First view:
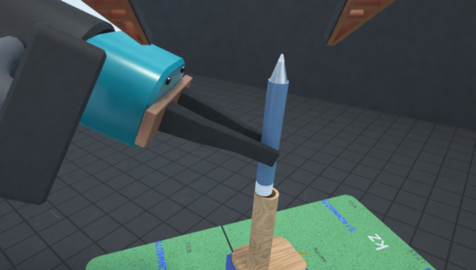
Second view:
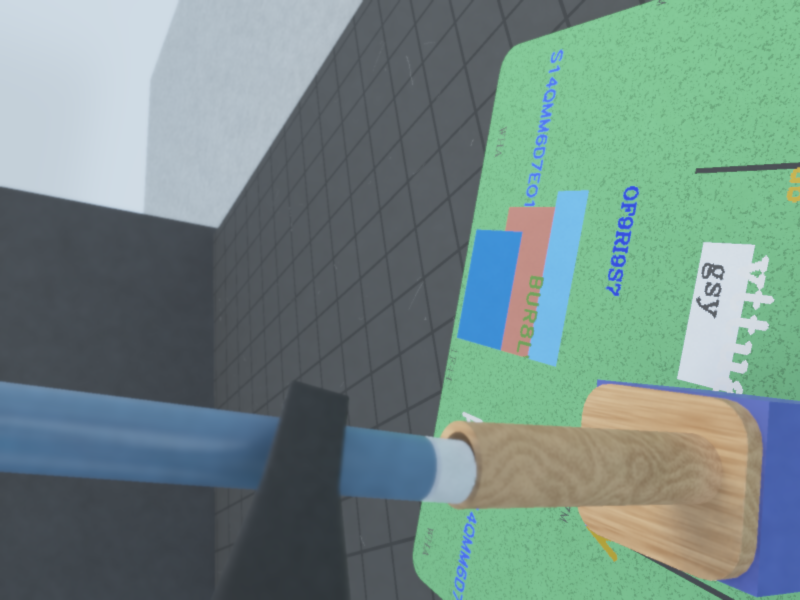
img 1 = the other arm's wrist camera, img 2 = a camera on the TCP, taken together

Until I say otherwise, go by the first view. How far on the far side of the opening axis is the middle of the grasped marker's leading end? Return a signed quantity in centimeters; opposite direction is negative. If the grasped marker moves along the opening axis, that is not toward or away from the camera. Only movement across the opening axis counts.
0.0

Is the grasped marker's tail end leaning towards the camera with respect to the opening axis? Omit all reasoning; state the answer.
yes

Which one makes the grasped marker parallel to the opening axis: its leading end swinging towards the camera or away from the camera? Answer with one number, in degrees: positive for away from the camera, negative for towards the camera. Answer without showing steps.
-5

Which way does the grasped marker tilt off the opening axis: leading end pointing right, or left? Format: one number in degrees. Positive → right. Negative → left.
-1

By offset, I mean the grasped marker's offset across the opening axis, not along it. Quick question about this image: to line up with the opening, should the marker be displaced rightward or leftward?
It should be displaced rightward.

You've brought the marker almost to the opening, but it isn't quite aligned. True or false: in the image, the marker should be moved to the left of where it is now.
False
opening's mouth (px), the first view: (266, 192)
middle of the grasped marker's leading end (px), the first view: (263, 191)
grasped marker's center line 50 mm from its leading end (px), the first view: (271, 130)
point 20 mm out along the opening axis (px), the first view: (269, 168)
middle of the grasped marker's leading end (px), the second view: (460, 472)
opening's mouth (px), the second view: (457, 464)
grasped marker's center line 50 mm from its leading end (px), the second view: (214, 447)
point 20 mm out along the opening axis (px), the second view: (369, 462)
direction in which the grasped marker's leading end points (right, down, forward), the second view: [0.86, 0.21, 0.47]
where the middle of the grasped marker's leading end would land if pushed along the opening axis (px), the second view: (463, 472)
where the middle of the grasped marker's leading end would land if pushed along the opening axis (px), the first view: (263, 192)
